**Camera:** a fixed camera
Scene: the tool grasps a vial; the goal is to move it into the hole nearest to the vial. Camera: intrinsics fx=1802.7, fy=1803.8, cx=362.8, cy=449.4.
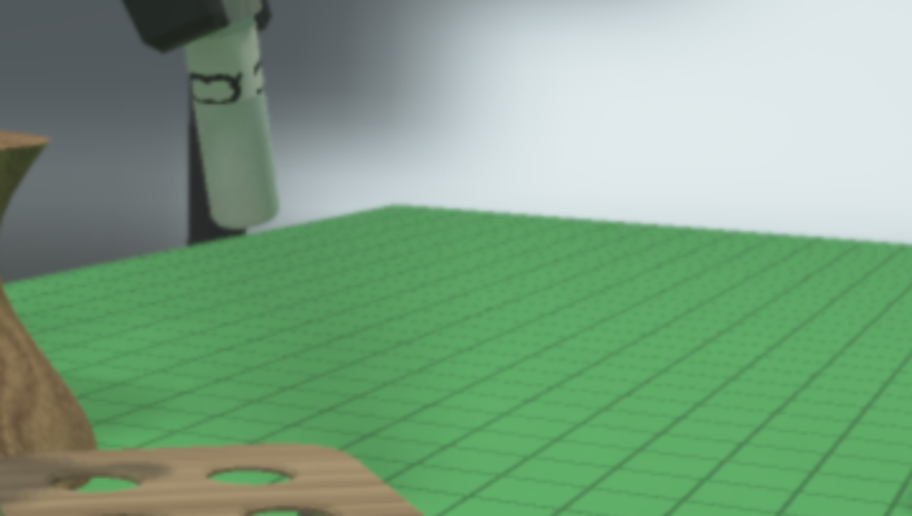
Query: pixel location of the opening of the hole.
[250, 472]
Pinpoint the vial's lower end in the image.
[246, 216]
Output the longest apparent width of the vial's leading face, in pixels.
62 px
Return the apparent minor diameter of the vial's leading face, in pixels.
22 px
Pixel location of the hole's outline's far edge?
[250, 461]
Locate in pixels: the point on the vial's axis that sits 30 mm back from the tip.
[219, 35]
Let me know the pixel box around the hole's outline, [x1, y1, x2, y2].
[206, 461, 293, 483]
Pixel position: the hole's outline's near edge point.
[250, 483]
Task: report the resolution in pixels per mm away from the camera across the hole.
1.5
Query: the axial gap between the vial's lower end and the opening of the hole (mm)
42.7 mm
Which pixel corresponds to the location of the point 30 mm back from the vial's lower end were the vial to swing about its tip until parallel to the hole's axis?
[250, 26]
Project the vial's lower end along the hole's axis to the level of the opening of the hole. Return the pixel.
[242, 471]
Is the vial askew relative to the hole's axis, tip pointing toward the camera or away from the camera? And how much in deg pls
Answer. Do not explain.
away, 15°
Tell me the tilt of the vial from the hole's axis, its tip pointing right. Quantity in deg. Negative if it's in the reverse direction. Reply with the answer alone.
9
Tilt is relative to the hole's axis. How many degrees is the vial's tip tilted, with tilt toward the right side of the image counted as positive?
9°
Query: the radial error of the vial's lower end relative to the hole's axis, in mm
1.5 mm
